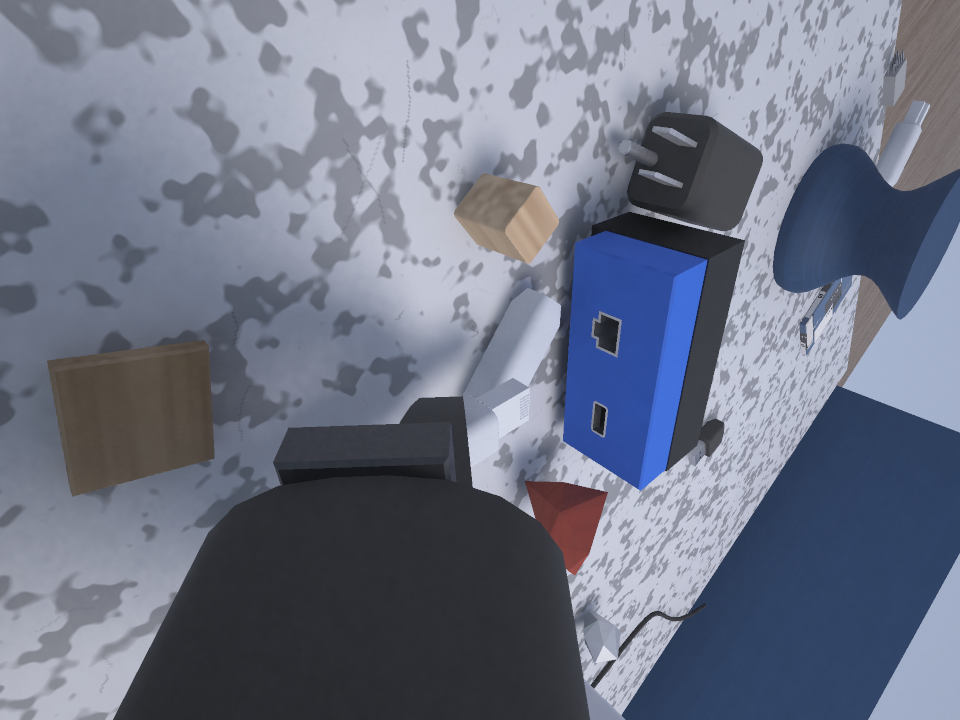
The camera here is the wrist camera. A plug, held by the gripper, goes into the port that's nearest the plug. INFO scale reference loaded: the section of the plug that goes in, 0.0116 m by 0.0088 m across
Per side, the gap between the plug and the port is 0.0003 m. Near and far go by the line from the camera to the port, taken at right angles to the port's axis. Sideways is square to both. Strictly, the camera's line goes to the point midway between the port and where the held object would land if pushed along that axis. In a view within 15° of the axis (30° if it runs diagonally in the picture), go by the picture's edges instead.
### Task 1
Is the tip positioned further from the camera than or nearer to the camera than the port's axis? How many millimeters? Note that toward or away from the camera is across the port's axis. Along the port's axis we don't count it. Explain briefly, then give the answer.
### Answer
Tip at [521, 398], port at [608, 334]
Gap along the axis ≈ 41.4 mm
Pushed straight in, it lands at [611, 347]
Its miss has a component of 4.1 px further from the camera
Scale that way ≈ 2.22 px/mm
Offset = 4.1 / 2.22 = 1.8 mm
Answer: further, 1.8 mm
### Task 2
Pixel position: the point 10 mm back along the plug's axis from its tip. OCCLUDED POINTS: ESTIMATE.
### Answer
[496, 413]
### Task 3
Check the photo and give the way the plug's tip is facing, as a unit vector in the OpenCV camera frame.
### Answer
[0.75, -0.38, 0.54]
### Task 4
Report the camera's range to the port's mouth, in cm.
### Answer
18.2 cm
